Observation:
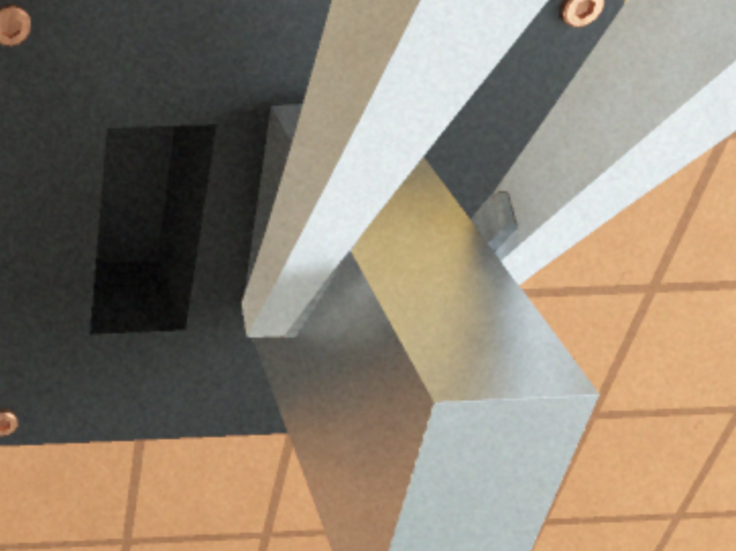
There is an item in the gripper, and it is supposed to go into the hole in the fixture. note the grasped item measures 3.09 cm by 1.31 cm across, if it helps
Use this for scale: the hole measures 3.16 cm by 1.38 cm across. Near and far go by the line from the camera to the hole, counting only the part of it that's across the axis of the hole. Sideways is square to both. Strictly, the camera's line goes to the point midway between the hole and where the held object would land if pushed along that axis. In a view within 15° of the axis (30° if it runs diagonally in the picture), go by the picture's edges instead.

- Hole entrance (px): (148, 236)
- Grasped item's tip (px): (306, 212)
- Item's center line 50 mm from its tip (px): (449, 489)
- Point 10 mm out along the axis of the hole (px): (164, 276)
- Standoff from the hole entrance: 2.0 mm
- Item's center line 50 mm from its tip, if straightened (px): (480, 475)
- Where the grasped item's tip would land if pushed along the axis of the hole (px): (301, 204)
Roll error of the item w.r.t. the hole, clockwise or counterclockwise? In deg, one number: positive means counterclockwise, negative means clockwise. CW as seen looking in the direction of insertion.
3
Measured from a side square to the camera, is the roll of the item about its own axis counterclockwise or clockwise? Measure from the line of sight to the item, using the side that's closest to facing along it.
Clockwise
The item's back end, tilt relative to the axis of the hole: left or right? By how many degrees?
Left, 3°
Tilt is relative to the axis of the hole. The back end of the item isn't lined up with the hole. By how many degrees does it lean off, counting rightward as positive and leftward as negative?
-3°
